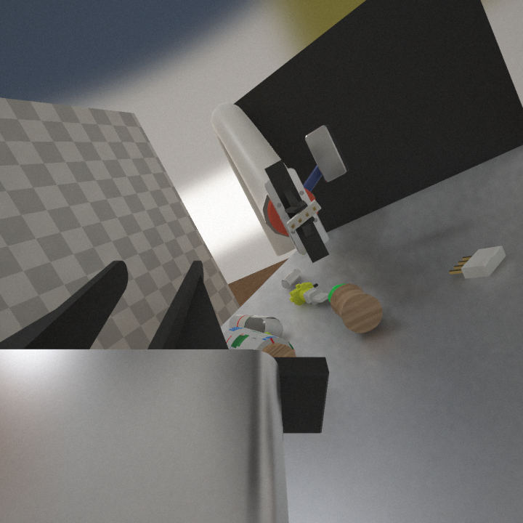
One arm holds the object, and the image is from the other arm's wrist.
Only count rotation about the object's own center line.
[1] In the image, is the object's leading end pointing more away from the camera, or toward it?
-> toward

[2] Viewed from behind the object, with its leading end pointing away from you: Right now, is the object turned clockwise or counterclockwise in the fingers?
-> clockwise

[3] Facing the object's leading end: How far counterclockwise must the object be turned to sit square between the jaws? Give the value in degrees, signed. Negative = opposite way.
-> -12
